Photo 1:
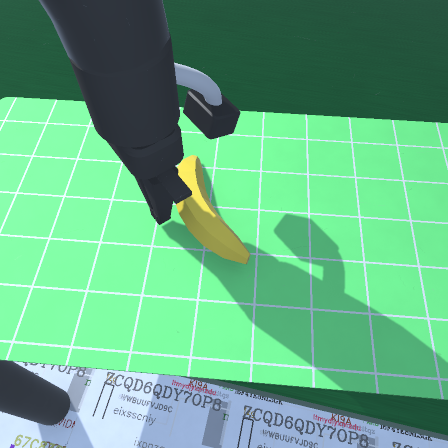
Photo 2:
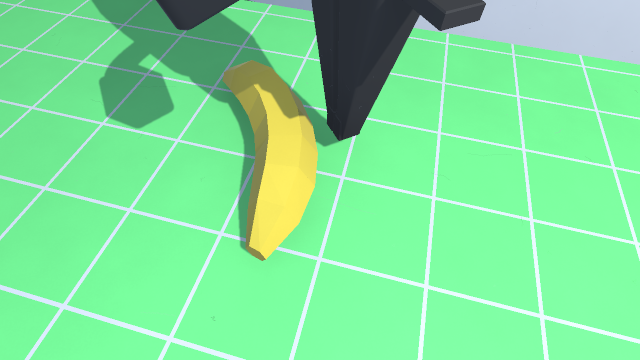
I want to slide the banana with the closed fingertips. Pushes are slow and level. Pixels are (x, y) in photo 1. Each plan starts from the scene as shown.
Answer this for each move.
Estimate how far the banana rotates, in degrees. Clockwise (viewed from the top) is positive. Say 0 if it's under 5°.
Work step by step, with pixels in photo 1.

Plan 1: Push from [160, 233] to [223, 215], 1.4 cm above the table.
Center of mass: [200, 207]
Looking along the push, its line passes 1.7 cm right of the center of mass.
Pushing on the right turns it counterclockwise.
Answer: -37

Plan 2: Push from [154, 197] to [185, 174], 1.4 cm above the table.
Center of mass: [200, 207]
Looking along the push, its line passes 4.4 cm left of the center of mass.
Pushing on the left turns it clockwise.
Answer: 20

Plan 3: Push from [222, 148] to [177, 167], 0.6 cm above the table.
Center of mass: [200, 207]
Looking along the push, its line passes 6.6 cm right of the center of mass.
Pushing on the right turns it counterclockwise.
Answer: -20
